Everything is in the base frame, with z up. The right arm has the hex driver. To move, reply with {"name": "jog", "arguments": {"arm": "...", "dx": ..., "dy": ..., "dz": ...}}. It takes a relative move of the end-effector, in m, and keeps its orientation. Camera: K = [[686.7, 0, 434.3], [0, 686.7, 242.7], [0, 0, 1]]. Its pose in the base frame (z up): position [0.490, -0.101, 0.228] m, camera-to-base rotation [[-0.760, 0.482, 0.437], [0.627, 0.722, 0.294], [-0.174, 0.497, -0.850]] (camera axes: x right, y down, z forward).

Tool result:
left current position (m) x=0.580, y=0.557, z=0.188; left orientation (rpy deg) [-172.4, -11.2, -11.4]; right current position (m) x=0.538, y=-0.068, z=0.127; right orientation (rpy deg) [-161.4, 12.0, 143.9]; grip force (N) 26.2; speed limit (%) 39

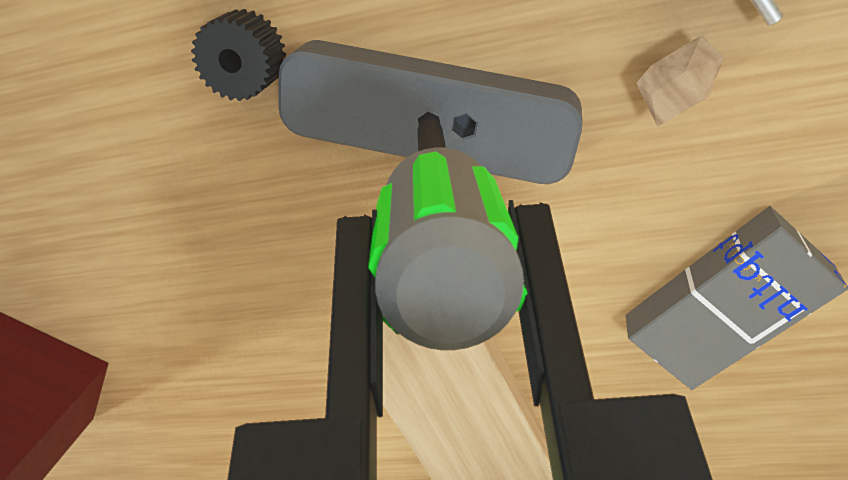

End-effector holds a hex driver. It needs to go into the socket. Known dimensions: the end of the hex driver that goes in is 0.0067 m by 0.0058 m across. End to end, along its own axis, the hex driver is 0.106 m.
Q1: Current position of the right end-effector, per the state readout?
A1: x=0.538, y=-0.068, z=0.127
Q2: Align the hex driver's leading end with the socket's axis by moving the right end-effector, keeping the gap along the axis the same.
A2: {"name": "jog", "arguments": {"arm": "right", "dx": -0.005, "dy": 0.008, "dz": 0.000}}
